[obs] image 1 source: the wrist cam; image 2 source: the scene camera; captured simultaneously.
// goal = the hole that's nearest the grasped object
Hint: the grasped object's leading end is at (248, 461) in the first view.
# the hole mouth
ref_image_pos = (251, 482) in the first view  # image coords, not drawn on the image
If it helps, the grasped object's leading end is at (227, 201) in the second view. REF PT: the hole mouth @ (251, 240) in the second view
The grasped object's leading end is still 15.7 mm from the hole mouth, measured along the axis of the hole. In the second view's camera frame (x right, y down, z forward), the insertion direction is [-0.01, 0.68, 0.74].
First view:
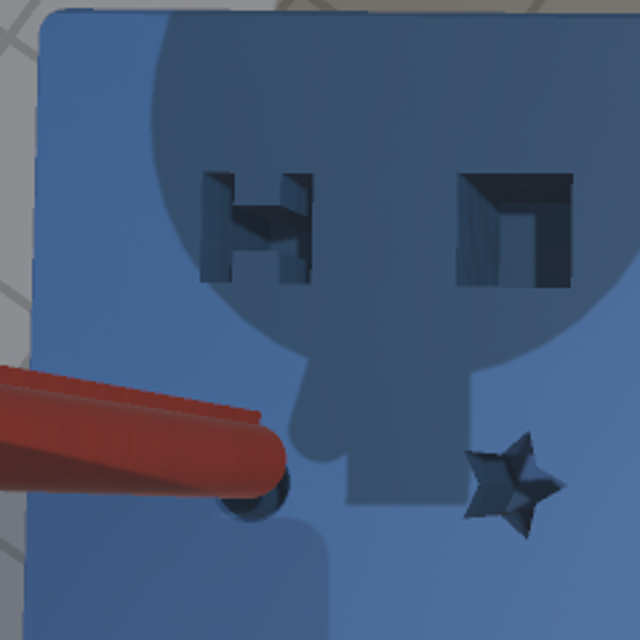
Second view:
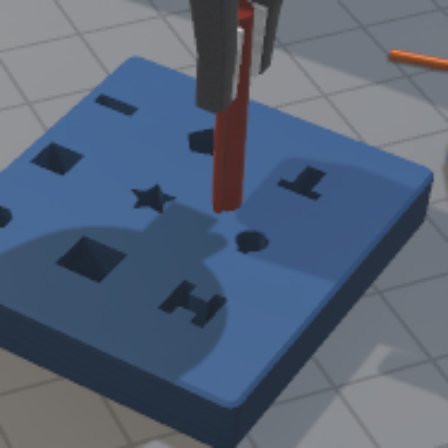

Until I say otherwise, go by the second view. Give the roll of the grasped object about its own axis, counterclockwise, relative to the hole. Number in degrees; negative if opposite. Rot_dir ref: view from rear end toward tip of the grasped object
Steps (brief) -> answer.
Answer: Across its tip, its midline runs from (213, 195) to (240, 206)
Matched to the hole, that would run from (213, 195) to (240, 206)
So it's rolled about 0°
So: 0
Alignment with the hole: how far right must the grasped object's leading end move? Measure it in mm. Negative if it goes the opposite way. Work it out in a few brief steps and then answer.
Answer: Tip at (227, 201), hole at (251, 240)
Gap along the axis ≈ 15.7 mm
Pushed straight in, it lands at (223, 235)
Its miss has a component of 29.0 px left
Scale that way ≈ 2.8 px/mm
Offset = 29.0 / 2.8 = 10.4 mm
So: +10.4
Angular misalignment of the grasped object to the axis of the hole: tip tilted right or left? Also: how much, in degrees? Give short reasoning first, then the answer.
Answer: Tip at (227, 201)
30 mm back along its center line: (230, 134)
If it were straight, that would be at (234, 131)
The difference has a component of 3.6 px left
At about 2.95 px/mm, that's 3.6 / 2.95 = 1.2 mm
Its rear end leans asin(1.2 / 30) = 2° that way, so its tip points right
So: 2° right
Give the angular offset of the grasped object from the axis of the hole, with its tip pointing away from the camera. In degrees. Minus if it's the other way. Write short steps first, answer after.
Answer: If it were straight, the grasped object would be seen about 52° from end-on
It's seen about 49° from end-on
Its rear end leans 52 - 49 = 3° towards the camera, so its tip points away from the camera
So: +3
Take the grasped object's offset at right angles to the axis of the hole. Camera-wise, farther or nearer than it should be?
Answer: Farther
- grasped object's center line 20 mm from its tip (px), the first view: (144, 451)
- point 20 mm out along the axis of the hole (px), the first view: (158, 487)
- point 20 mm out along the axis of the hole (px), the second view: (257, 195)
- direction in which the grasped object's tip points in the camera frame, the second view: [0.04, 0.64, 0.77]
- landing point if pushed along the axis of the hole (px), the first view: (311, 460)
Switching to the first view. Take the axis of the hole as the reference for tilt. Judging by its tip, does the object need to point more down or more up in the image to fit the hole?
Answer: up
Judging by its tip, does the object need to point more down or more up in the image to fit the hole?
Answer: up
